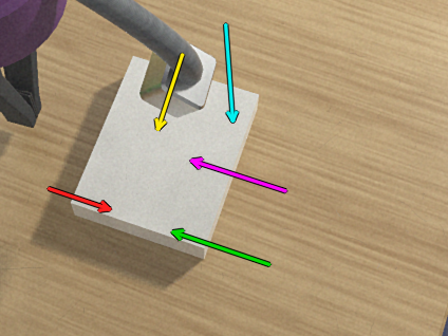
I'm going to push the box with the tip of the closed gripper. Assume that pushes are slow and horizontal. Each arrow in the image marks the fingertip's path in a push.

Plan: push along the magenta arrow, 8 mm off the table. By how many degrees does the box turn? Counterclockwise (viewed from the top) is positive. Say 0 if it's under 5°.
0

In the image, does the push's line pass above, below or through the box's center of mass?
Through it

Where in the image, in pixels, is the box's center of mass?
[167, 154]

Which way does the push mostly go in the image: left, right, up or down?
left
